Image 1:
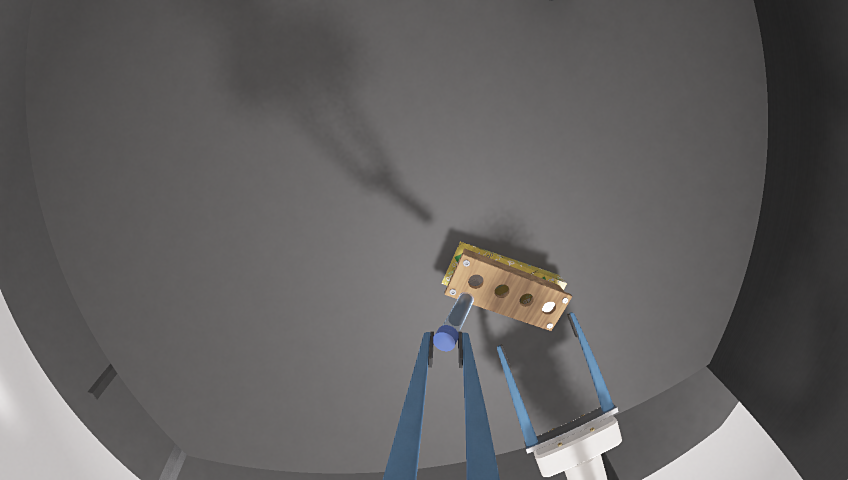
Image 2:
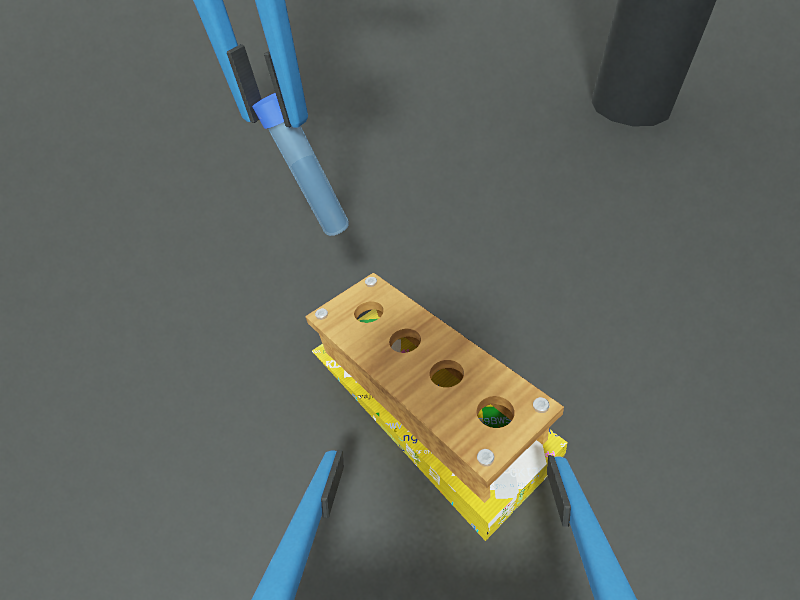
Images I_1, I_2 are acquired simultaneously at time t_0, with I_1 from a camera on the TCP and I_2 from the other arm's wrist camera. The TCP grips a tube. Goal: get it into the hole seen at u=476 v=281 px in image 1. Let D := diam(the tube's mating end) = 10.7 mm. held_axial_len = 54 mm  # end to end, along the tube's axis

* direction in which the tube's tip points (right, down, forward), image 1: [0.35, -0.29, 0.89]
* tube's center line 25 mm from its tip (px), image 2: [308, 173]
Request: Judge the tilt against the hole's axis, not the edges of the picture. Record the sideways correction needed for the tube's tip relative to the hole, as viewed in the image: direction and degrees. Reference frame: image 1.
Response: Left, 15.9°
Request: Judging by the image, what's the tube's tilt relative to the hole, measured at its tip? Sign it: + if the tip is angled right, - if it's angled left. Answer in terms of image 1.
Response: 15.9°
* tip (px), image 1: [466, 298]
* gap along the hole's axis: 38 mm
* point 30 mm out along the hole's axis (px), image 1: [479, 299]
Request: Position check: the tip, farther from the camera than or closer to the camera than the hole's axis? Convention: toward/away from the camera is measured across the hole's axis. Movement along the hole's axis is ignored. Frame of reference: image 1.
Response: closer
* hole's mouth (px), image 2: [368, 311]
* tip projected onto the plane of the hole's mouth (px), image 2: [356, 297]
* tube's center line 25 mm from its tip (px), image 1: [457, 315]
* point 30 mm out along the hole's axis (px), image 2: [355, 259]
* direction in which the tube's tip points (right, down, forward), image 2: [0.37, 0.76, 0.53]
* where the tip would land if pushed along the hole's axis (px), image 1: [464, 275]
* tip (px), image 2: [337, 228]
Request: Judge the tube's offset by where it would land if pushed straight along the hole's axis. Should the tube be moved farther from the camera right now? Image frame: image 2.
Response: No
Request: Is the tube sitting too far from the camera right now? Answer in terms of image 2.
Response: Yes
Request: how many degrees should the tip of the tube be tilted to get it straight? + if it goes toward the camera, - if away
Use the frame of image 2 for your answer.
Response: -11.0°
